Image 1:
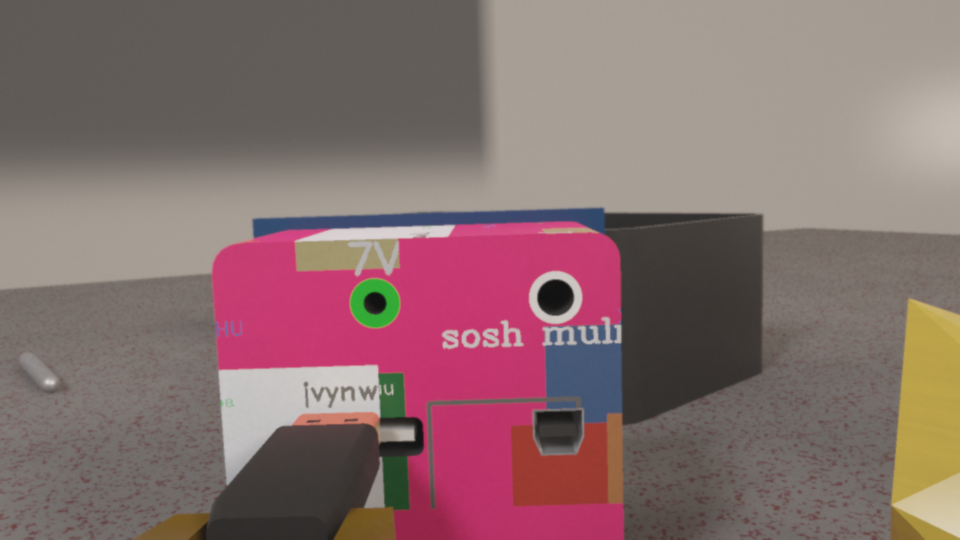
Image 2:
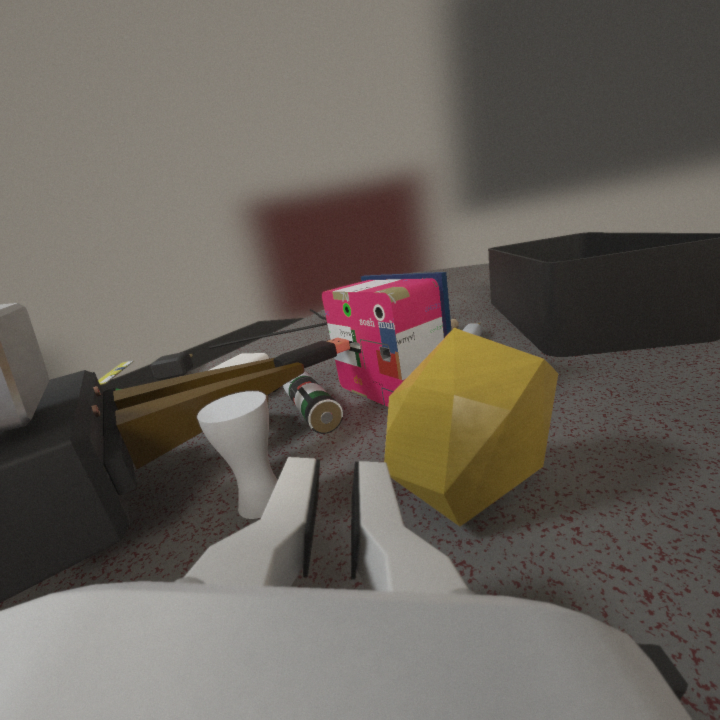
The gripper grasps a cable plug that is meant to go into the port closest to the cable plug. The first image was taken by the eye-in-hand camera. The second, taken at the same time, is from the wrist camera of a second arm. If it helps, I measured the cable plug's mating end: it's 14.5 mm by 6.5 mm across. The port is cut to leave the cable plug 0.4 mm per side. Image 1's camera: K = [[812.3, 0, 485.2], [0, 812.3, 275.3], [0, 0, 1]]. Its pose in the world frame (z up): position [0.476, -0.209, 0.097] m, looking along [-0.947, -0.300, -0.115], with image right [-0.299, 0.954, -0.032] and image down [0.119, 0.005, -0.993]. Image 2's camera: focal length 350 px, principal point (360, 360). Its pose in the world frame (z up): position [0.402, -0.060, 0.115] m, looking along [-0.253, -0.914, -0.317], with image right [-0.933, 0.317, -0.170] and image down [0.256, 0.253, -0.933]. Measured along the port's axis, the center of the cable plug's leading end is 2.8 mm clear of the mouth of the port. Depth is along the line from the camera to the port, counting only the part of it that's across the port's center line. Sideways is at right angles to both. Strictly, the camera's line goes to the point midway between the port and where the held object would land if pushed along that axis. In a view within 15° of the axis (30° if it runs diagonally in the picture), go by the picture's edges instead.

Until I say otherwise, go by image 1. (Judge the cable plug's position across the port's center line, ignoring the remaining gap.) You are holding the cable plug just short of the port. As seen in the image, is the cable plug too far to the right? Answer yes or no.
No

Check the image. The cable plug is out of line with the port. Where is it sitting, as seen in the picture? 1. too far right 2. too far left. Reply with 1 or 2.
2
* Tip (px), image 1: (339, 430)
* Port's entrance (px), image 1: (381, 437)
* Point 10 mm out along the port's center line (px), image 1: (374, 456)
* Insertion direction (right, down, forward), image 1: [0.00, -0.12, 0.99]
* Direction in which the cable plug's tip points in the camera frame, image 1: [0.01, -0.11, 0.99]
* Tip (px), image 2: (343, 343)
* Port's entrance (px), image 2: (353, 346)
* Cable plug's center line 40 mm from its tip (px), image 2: (288, 362)
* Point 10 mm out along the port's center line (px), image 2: (341, 351)
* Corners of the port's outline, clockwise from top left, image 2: (346, 340), (359, 342), (361, 353), (348, 350)
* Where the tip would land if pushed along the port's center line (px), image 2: (347, 341)
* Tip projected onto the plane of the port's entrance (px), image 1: (341, 425)
